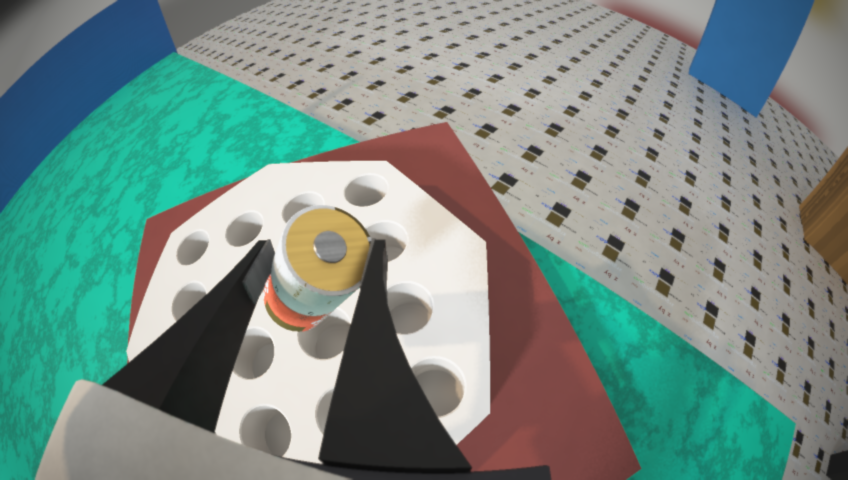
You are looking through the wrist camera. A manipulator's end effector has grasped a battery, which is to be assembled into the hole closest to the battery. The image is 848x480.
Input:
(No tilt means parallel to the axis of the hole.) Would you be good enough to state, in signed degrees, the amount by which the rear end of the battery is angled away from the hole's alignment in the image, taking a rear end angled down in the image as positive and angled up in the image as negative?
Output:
+4°
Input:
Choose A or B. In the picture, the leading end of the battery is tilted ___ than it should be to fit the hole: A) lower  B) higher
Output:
B
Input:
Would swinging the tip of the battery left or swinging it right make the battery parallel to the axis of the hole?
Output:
right
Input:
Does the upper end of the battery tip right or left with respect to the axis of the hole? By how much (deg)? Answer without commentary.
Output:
right, 33°
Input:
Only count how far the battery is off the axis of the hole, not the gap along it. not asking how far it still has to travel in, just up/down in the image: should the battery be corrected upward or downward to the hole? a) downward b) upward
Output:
b
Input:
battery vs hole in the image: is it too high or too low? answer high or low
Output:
low
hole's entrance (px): [324, 331]
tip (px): [296, 298]
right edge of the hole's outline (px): [350, 333]
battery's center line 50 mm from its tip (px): [321, 260]
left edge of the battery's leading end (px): [264, 290]
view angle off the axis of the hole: 26°
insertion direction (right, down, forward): [0.00, 0.55, 0.83]
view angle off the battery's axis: 19°
